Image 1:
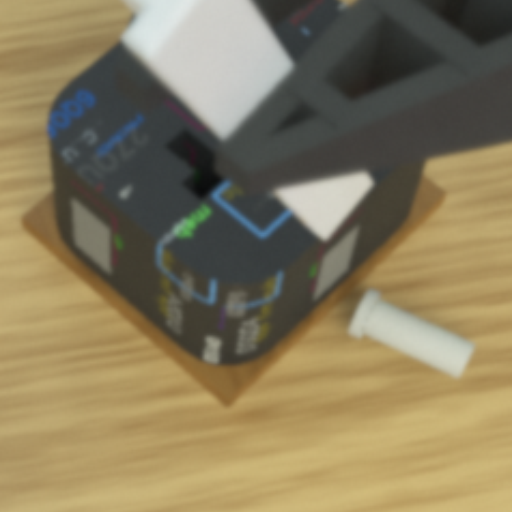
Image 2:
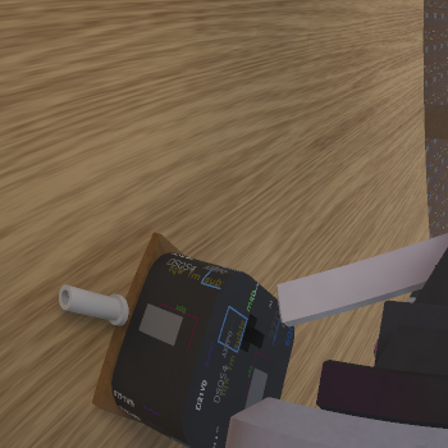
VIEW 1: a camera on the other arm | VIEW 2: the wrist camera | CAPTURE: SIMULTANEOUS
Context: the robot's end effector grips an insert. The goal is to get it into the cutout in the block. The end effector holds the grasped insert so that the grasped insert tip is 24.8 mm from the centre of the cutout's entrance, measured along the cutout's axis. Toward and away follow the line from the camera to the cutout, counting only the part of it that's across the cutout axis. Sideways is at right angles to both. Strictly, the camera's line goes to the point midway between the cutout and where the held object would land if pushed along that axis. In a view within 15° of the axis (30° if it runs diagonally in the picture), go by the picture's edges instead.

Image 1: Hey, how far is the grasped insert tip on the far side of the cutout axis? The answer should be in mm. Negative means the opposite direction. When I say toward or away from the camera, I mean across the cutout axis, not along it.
-19.4
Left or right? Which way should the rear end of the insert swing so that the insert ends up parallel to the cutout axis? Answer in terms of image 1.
right
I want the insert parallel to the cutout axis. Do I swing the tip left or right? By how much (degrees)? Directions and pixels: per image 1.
14.6° left
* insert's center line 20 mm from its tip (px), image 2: [358, 291]
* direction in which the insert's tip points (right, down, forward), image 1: [0.31, 0.10, 0.95]
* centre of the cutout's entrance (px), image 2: [254, 336]
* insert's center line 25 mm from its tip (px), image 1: [286, 148]
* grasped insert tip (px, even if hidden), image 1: [322, 191]
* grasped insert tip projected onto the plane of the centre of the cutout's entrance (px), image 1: [303, 275]
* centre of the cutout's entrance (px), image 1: [200, 158]
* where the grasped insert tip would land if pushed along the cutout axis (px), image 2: [212, 291]
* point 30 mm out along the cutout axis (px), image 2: [338, 358]
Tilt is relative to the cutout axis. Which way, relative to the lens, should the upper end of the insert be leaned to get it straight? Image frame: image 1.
Away from the lens
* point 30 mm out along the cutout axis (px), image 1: [209, 43]
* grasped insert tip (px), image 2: [286, 311]
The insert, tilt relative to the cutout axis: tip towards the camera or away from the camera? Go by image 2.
towards
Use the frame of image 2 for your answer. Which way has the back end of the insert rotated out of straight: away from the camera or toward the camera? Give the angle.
Away from the camera, 5.1°
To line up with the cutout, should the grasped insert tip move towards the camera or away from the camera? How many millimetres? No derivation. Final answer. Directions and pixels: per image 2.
25.6 mm away
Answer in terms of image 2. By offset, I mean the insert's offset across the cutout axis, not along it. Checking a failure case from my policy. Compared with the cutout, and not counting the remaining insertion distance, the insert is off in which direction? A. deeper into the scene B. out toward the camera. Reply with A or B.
B
